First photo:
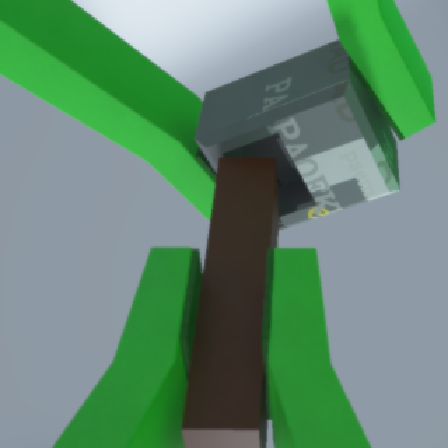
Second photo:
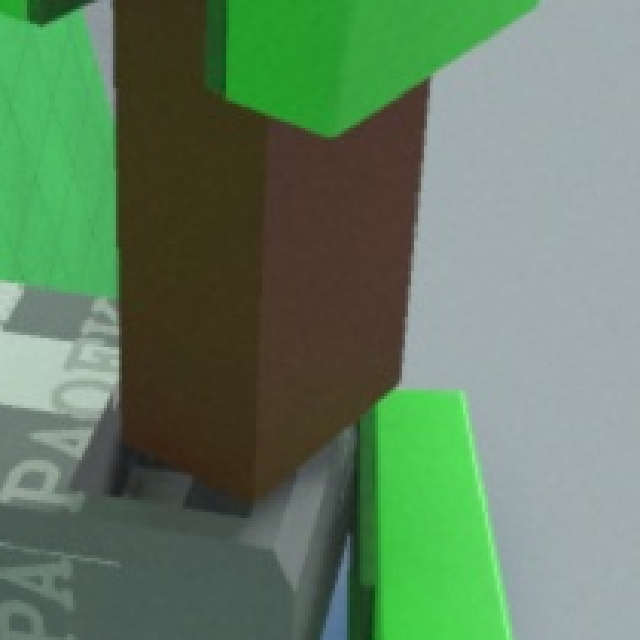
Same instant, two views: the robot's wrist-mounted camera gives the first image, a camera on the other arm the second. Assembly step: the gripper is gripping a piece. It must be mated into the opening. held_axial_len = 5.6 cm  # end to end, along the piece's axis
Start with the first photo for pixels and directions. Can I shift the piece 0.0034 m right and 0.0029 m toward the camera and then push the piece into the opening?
No. Tilt the piece's tail end 3 degrees toward the camera, pivoting on its leading end. Twist it 24 degrees counterclockwise, as seen from its tail end. Then make that move, and slide it straight in.
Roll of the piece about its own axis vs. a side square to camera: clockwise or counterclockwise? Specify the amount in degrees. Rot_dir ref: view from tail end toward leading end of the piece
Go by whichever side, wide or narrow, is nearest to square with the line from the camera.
Counterclockwise, 7 degrees
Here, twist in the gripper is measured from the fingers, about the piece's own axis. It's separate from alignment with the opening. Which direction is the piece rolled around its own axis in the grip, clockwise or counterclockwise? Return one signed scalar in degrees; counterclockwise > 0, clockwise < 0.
0
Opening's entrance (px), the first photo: x=270, y=179
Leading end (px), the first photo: x=249, y=192
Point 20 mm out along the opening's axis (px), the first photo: x=262, y=253
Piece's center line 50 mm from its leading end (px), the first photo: x=228, y=423
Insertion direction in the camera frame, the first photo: [0.04, -0.69, 0.72]
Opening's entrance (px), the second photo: x=192, y=415
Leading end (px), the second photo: x=264, y=412
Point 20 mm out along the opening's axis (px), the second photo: x=190, y=133
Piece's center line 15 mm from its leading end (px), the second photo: x=273, y=197
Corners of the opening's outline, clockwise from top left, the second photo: x=142, y=324, x=305, y=349, x=248, y=518, x=67, y=488
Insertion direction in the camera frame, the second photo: [-0.04, 0.75, 0.66]
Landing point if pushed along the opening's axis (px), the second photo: x=264, y=420
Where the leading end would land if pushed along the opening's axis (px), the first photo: x=250, y=190
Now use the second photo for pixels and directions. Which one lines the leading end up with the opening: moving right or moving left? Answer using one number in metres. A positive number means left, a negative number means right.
0.0044
